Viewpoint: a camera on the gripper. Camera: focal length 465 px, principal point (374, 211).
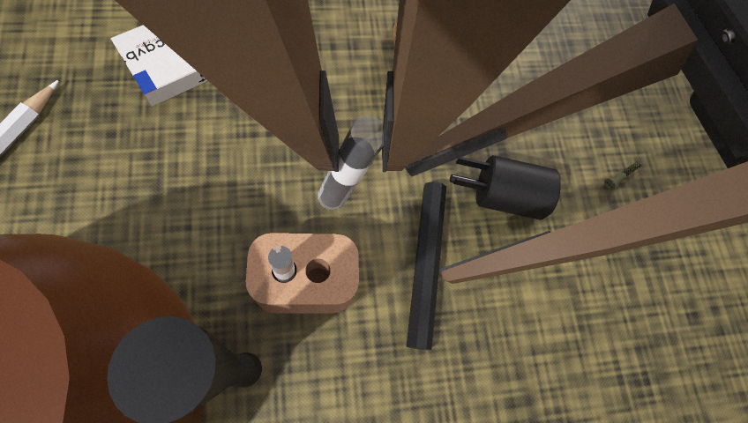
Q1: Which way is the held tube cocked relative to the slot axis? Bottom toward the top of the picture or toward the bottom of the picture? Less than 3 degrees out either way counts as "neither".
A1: neither
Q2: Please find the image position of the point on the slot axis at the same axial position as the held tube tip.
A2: (318, 230)
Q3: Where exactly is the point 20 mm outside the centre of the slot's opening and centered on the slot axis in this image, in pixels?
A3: (318, 261)
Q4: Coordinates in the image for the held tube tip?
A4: (331, 197)
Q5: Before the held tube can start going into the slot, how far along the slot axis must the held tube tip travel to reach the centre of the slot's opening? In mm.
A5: Unclear when looking along the axis: roughly 58 to 80 mm. A look from the side would help.
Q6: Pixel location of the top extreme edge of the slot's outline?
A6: (318, 258)
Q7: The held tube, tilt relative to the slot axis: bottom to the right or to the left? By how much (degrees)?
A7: 10 degrees left
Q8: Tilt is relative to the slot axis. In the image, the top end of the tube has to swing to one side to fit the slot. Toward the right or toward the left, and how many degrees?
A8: Toward the left, 10°
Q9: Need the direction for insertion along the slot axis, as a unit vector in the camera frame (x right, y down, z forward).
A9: [-0.12, 0.32, 0.94]
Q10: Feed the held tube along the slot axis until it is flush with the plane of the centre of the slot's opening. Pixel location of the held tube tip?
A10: (326, 246)
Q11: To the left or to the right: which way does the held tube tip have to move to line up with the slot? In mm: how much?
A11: 3.6 mm left
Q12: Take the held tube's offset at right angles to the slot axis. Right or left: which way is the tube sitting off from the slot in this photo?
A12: right
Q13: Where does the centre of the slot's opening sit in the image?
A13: (317, 270)
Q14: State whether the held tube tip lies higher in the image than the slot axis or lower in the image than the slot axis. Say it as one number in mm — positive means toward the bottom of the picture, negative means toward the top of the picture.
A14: -11.9
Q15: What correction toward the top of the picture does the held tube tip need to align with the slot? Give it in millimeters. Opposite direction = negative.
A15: -11.9
